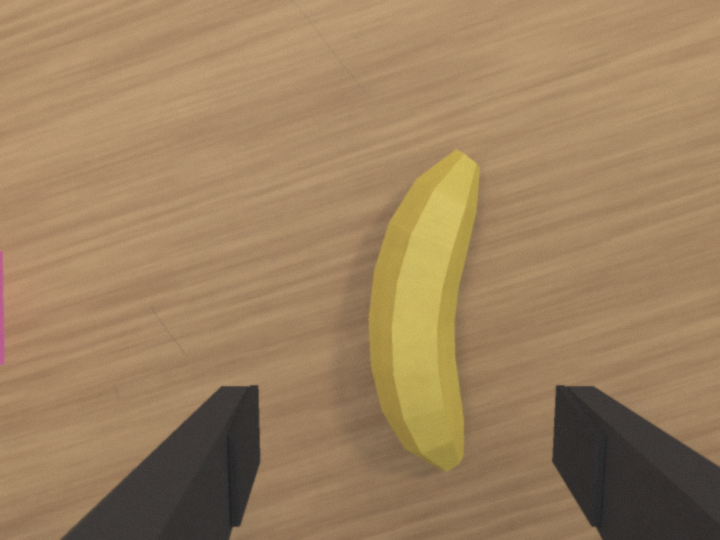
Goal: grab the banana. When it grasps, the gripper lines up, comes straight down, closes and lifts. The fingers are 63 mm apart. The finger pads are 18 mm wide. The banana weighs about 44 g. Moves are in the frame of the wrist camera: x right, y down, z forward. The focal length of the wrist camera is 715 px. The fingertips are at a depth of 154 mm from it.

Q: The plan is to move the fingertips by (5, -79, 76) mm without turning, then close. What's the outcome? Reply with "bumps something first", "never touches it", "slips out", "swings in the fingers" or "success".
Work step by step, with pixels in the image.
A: Open fingertips: (310, 127) and (506, 127)
Their height above the table: 14 mm
Way in: clear.
Between the pads: nothing. They close 5 mm short of it.
Answer: never touches it
